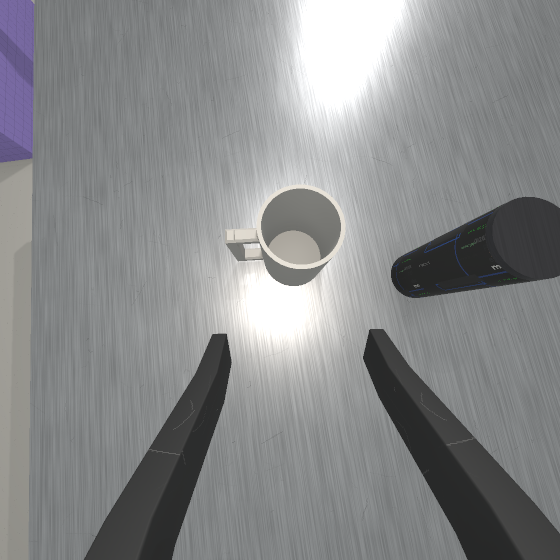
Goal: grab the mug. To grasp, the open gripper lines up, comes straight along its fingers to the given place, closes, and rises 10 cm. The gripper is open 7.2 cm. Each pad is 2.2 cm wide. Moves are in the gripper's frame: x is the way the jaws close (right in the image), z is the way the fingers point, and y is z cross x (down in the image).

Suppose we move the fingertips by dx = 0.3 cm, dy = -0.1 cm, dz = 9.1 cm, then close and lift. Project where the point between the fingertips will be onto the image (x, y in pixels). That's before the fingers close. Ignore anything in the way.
(292, 264)

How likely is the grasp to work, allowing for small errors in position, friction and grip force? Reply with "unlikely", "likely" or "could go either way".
could go either way
